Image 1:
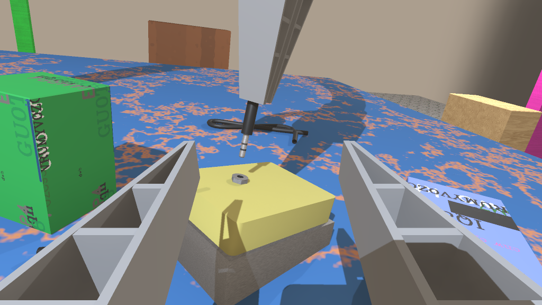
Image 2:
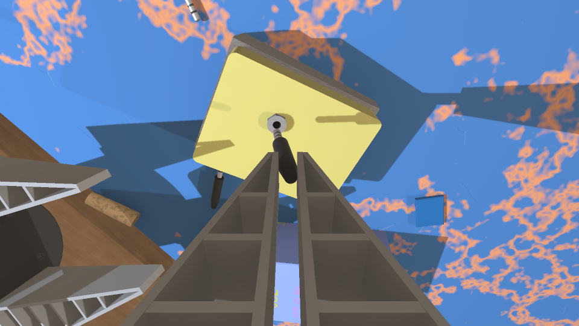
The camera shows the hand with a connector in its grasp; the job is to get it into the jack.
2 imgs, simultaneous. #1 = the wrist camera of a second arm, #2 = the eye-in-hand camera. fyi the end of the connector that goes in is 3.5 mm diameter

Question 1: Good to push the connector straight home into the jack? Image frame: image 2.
Not yet. Tilt the connector's tail end 7° left and 3° away from the camera, pivoting on its tip. Move the connector 1.7 mm away from the camera. Then slide it straight in.
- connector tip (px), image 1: (241, 157)
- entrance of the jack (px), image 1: (240, 176)
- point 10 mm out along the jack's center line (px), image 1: (243, 161)
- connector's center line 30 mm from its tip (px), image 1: (252, 106)
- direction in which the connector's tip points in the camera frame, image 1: [-0.22, 0.97, 0.14]
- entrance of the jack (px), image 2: (276, 124)
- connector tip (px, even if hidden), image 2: (276, 131)
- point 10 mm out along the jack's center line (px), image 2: (276, 133)
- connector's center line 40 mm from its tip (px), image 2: (290, 175)
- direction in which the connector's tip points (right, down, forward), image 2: [-0.15, -0.46, 0.87]
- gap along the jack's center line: 12.0 mm
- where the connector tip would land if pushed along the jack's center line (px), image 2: (276, 121)
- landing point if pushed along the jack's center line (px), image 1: (237, 175)
